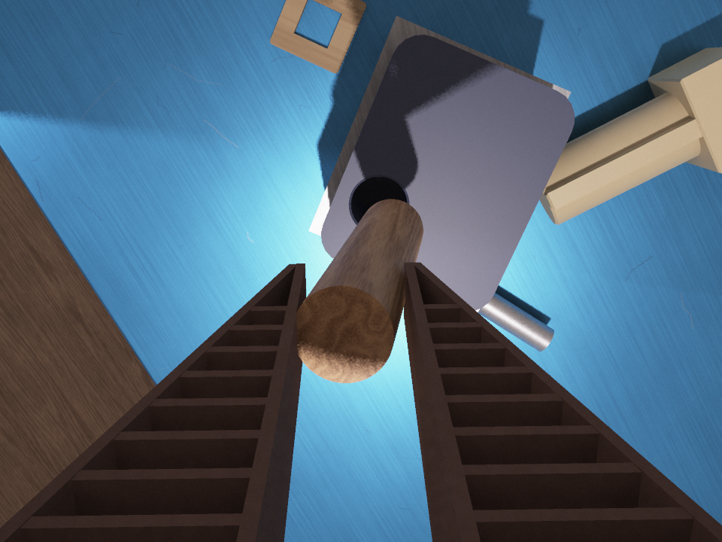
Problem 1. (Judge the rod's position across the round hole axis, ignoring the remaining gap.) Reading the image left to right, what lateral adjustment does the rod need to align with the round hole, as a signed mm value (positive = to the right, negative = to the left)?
-4 mm
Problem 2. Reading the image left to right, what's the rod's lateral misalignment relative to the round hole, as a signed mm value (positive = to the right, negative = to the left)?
+4 mm
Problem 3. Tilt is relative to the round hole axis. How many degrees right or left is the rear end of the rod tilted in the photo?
6° left.
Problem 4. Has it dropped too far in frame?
Yes
